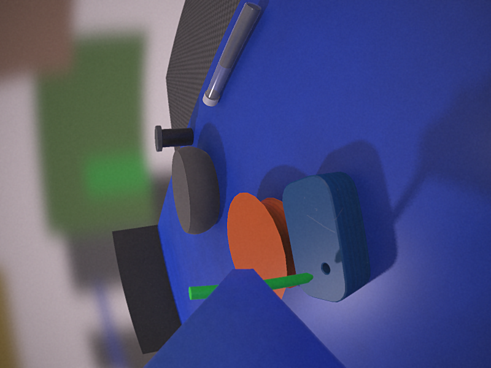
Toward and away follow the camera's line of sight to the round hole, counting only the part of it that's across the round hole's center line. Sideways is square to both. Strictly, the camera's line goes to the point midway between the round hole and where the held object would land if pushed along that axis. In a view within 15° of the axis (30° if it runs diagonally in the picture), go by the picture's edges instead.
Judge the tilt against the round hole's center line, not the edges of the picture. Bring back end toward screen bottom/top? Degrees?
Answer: Toward screen bottom, 10°

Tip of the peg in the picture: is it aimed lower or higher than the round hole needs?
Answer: lower

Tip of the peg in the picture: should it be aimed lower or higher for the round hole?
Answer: higher

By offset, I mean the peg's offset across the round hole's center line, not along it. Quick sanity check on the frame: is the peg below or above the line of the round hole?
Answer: Below
